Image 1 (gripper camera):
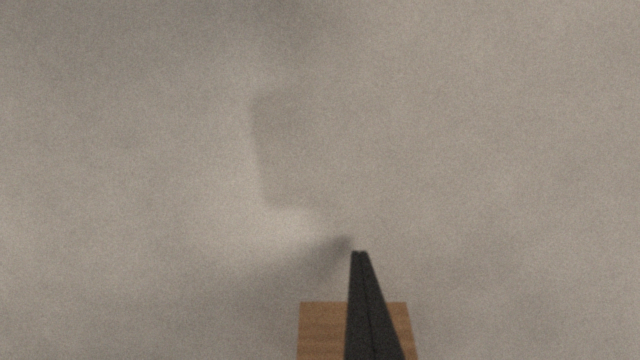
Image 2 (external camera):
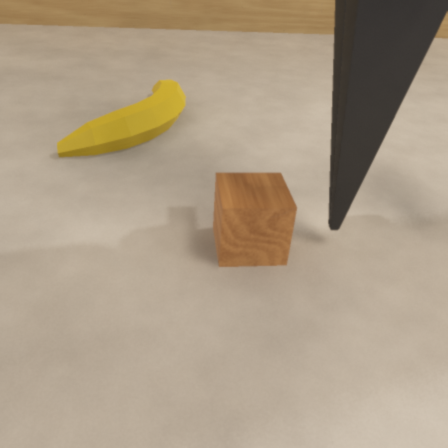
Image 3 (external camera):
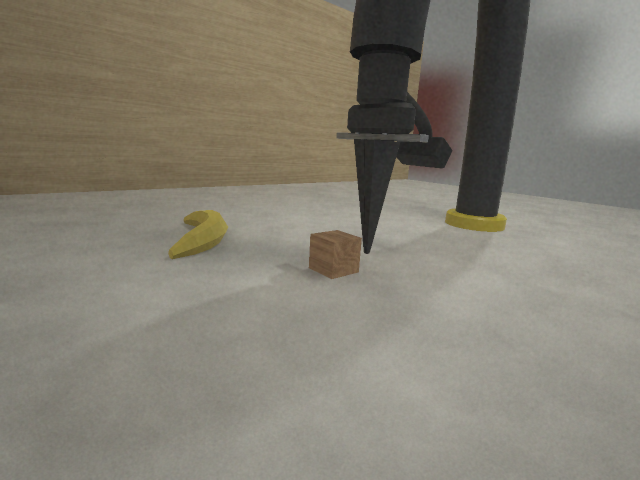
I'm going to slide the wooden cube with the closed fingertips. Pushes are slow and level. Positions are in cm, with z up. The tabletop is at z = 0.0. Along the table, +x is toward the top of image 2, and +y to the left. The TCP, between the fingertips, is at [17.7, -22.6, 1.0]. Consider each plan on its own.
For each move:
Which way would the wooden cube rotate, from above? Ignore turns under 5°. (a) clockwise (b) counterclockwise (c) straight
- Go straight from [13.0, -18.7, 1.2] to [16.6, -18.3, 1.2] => c
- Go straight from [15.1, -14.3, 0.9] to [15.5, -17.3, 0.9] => b
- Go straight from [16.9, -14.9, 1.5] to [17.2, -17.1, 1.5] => c
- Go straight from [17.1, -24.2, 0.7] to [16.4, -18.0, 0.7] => a
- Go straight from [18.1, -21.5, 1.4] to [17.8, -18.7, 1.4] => b
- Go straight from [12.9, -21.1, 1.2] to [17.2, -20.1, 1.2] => b
